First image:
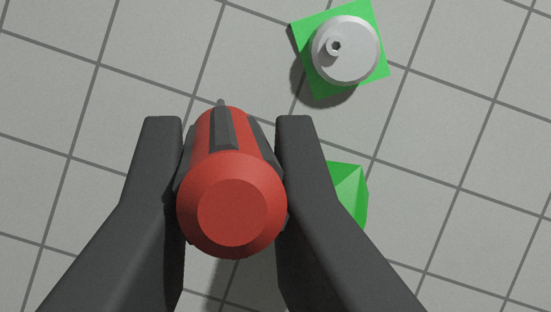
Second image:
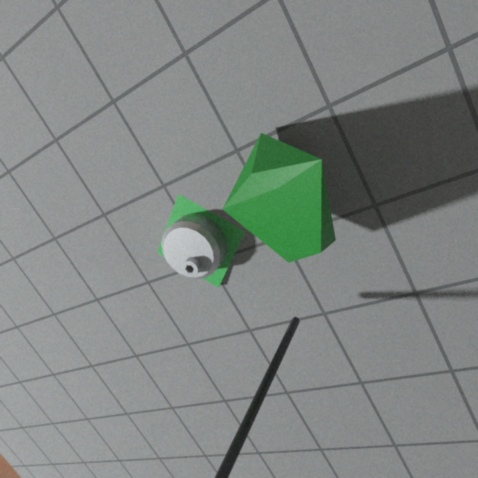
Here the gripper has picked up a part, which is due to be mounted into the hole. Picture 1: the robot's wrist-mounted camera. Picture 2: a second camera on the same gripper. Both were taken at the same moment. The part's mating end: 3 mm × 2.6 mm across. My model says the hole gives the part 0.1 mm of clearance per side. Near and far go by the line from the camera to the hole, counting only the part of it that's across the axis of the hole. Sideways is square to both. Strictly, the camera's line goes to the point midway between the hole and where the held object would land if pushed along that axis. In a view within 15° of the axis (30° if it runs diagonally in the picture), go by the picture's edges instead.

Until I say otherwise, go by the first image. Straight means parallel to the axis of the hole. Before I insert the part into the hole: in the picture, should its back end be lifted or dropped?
Dropped
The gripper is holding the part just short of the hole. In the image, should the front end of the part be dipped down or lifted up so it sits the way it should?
up
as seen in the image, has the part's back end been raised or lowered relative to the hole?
it's been raised.
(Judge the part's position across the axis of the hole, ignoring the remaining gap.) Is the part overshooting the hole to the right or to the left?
left
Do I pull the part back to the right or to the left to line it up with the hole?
right
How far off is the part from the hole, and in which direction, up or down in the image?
19.0 mm down
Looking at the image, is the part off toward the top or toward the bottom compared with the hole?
It's off toward the bottom of the image.
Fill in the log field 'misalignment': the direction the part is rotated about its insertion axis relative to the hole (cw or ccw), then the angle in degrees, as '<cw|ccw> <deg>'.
cw 19
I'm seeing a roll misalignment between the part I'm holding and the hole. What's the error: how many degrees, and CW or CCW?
19° CW
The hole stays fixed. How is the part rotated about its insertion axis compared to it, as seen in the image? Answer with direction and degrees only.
clockwise 19 degrees
